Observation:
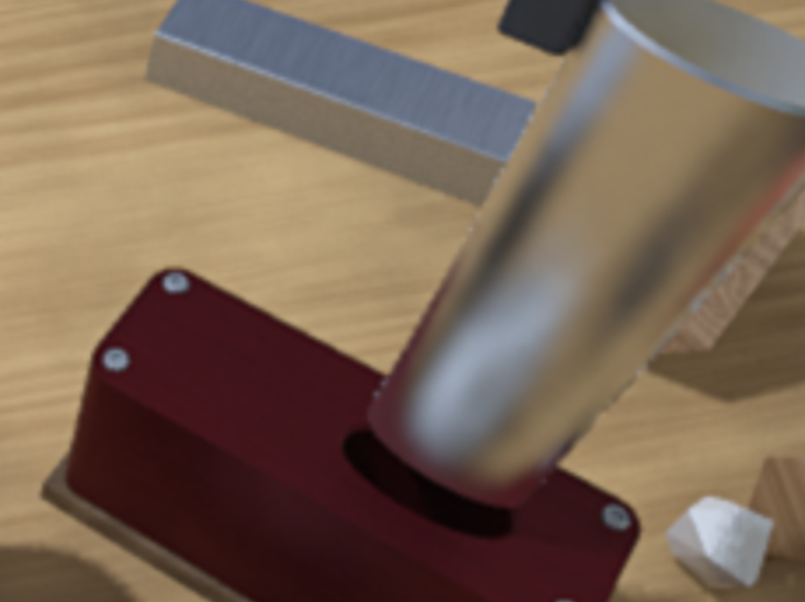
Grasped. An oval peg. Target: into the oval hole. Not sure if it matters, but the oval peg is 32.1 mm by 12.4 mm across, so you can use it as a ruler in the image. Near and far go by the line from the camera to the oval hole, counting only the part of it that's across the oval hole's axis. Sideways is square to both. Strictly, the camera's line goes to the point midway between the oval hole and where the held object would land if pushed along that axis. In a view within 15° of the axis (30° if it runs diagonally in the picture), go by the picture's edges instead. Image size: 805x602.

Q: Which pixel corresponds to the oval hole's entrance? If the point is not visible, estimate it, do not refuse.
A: (428, 480)
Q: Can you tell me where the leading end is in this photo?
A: (445, 455)
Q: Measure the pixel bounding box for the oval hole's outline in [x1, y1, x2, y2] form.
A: [343, 427, 515, 535]
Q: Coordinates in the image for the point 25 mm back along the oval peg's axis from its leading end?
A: (489, 393)
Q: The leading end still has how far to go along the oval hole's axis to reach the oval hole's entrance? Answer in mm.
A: 11.9 mm
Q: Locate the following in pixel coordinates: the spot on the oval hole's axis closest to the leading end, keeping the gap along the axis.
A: (449, 448)
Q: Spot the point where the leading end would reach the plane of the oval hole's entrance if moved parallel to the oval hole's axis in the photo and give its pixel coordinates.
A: (424, 486)
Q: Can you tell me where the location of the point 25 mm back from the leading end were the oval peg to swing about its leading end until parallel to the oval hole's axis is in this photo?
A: (495, 380)
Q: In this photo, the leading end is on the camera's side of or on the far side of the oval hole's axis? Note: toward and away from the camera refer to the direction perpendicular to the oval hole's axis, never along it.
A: Camera's side
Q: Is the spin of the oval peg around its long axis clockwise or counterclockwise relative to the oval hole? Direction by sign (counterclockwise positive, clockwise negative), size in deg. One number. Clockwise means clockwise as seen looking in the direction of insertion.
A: -2
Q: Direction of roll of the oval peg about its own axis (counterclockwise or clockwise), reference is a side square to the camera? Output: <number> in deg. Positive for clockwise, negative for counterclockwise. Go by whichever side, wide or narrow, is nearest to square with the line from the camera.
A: -1
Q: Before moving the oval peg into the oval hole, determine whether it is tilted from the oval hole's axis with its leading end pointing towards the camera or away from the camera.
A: Away
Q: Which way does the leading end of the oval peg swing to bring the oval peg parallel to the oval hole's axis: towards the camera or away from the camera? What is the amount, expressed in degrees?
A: 7° towards
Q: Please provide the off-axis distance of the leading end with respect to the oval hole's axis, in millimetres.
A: 1.9
